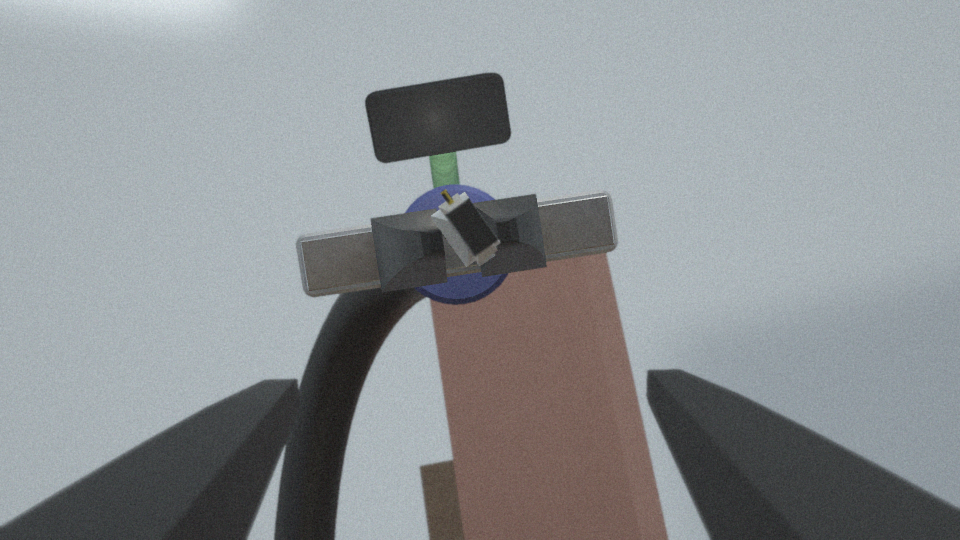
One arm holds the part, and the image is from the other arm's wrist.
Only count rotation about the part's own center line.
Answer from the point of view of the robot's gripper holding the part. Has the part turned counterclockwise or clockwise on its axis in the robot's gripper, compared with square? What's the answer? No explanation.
clockwise

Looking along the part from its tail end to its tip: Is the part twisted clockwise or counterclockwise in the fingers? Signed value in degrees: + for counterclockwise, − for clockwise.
-27

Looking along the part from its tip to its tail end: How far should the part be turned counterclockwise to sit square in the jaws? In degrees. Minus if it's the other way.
-27

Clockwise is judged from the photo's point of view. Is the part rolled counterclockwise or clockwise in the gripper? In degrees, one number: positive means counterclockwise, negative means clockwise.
27
